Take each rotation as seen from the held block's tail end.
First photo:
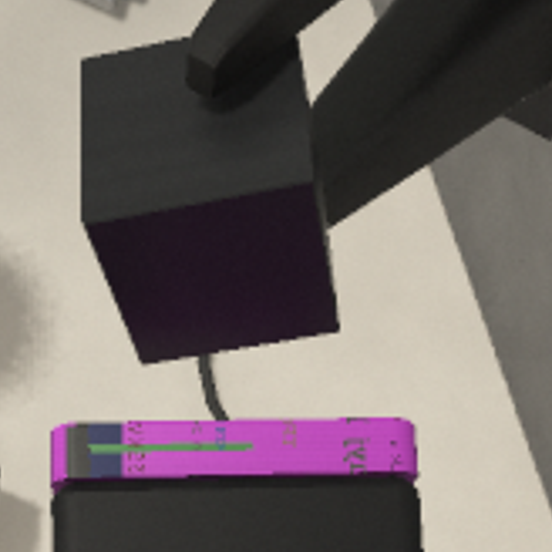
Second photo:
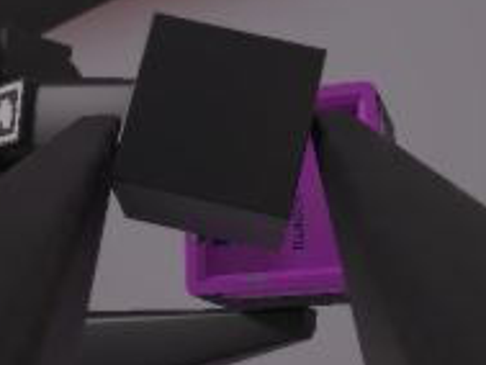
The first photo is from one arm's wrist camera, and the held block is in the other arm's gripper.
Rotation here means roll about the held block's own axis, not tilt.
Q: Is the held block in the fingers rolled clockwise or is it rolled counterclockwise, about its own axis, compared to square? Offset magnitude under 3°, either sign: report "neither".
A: Clockwise
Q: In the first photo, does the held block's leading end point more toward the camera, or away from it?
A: Toward
